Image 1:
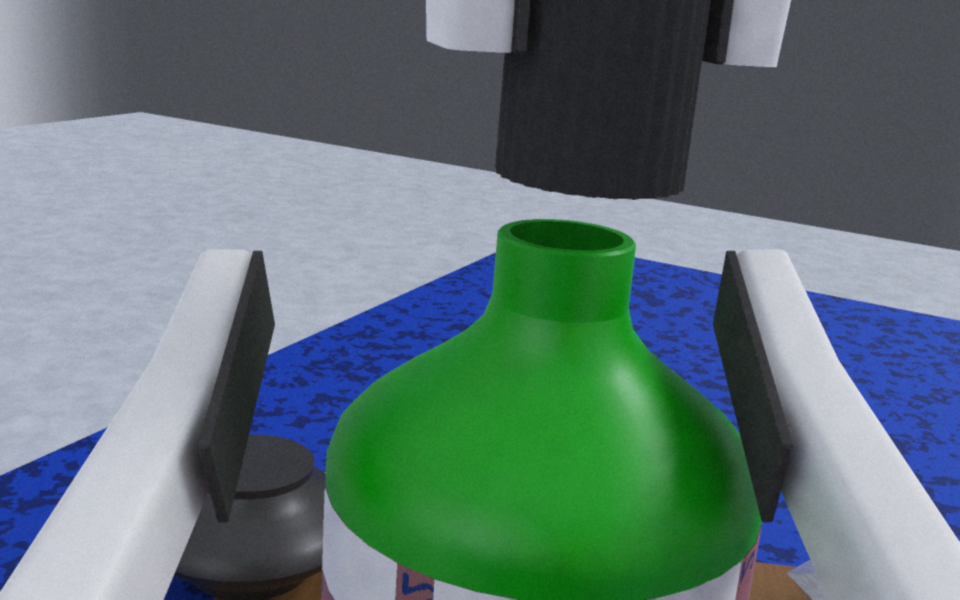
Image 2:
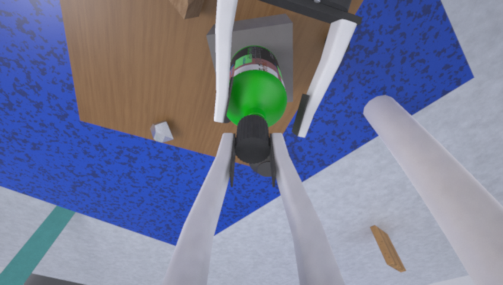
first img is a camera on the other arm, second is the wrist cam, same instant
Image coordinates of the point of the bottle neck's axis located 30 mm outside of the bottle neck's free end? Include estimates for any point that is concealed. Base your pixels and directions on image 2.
[255, 143]
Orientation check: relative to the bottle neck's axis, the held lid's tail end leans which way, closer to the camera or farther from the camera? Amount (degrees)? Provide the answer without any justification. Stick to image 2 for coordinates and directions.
0 degrees
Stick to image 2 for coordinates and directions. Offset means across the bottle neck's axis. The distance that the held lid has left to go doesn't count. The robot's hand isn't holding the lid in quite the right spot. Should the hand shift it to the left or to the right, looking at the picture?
It should shift it to the right.
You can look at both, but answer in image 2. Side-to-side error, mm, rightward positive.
-2.2 mm
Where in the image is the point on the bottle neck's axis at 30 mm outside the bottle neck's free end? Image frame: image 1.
[587, 25]
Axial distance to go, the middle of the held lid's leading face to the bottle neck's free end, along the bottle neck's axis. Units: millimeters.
8.8 mm
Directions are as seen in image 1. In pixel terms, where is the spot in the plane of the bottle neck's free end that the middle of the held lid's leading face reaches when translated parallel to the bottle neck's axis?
[582, 236]
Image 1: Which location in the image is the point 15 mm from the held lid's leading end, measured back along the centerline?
[600, 72]
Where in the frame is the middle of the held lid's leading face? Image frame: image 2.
[252, 127]
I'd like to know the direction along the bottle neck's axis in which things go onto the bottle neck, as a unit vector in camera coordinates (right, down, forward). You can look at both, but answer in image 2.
[0.00, -0.64, 0.77]
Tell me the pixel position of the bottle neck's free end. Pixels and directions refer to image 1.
[566, 235]
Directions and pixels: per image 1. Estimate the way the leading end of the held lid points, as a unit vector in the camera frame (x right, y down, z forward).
[-0.08, 0.95, 0.31]
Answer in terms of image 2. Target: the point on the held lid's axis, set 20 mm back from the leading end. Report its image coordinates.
[252, 142]
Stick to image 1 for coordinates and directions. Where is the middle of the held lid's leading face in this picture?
[588, 177]
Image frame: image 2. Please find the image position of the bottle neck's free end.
[255, 122]
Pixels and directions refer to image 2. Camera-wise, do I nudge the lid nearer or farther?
farther
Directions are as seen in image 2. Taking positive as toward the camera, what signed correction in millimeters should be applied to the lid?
-0.8 mm
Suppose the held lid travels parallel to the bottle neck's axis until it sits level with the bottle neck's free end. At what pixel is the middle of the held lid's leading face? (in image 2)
[252, 122]
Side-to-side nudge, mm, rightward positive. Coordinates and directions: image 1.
-2.4 mm
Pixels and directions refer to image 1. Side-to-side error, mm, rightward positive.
2.4 mm
